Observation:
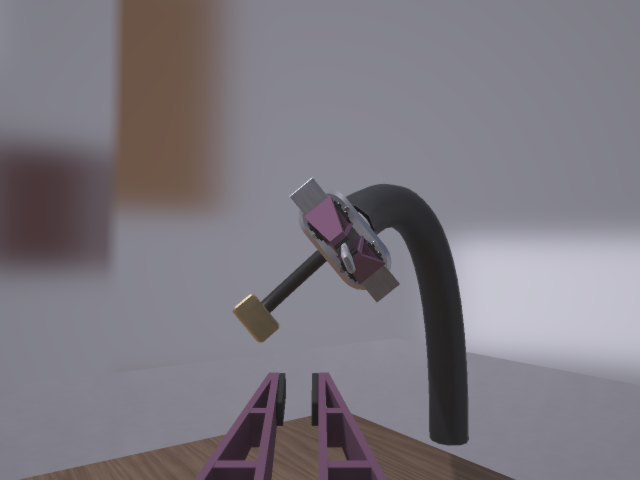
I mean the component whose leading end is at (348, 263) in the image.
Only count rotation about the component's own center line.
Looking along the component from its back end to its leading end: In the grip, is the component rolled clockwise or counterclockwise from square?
Counterclockwise

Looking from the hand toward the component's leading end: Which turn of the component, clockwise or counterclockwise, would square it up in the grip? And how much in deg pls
Clockwise, 16°

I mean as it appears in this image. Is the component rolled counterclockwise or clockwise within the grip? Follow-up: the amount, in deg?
Clockwise, 16°
